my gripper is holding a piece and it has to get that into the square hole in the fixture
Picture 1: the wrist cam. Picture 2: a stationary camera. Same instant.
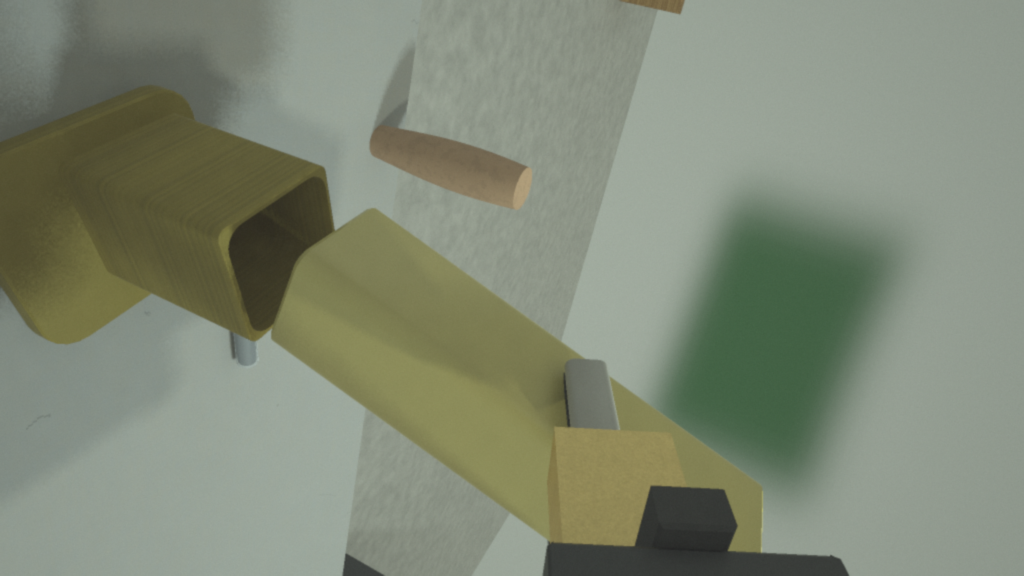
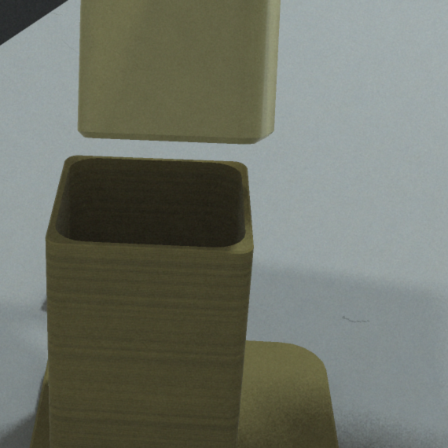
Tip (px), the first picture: [321, 270]
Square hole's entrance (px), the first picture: [289, 254]
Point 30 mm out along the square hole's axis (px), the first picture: [374, 289]
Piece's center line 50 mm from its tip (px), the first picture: [470, 377]
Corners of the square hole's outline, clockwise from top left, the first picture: [222, 236], [322, 169], [338, 267], [255, 339]
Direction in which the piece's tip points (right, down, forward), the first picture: [-0.81, -0.58, 0.01]
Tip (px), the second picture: [179, 136]
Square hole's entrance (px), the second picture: [152, 199]
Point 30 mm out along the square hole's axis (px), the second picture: [156, 63]
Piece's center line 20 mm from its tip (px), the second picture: [183, 34]
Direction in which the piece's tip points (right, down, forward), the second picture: [-0.02, 0.99, 0.15]
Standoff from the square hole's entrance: 16.8 mm
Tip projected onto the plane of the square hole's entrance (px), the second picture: [176, 211]
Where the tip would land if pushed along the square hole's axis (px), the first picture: [273, 250]
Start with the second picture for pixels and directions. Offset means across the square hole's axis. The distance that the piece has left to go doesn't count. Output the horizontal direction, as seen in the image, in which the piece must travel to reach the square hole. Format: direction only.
left
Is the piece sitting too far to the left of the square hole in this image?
No
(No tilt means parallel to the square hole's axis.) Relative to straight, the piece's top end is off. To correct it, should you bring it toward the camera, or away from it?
toward
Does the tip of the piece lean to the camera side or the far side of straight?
It leans to the camera side, by 21°.
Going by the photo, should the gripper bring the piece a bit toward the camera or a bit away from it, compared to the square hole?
A bit away from the camera, 4.9 mm.
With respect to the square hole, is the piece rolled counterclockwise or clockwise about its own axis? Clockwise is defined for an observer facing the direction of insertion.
Clockwise
